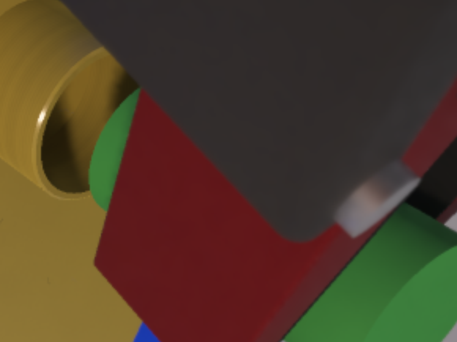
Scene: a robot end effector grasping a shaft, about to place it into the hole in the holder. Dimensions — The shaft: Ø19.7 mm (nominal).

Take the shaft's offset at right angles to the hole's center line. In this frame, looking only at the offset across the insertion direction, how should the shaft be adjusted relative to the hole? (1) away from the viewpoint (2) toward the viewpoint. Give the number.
2
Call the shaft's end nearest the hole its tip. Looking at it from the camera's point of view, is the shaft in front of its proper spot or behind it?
behind
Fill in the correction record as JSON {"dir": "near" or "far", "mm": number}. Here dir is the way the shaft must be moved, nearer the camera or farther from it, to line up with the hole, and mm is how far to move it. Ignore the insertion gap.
{"dir": "near", "mm": 1.8}
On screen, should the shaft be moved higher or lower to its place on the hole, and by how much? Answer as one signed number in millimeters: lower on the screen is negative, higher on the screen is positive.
-1.0 mm
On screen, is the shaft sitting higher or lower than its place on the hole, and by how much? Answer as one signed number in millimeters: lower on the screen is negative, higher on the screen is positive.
+1.0 mm
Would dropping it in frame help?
Yes
